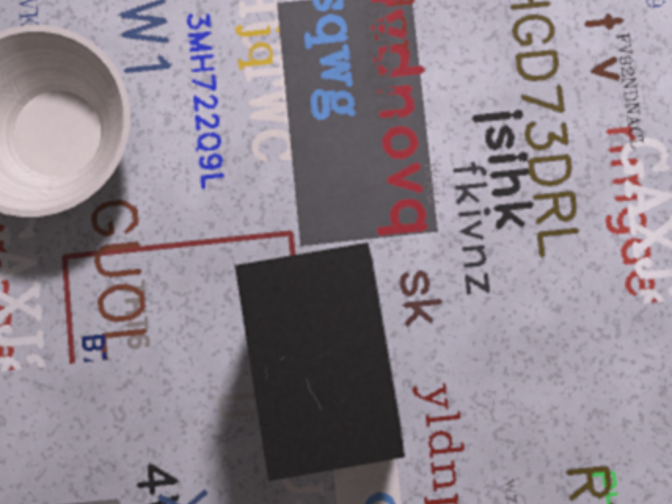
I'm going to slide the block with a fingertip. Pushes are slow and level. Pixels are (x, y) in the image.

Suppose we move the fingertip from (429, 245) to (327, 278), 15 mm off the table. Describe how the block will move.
It slides, and turns counterclockwise by about 20° (seen from above).
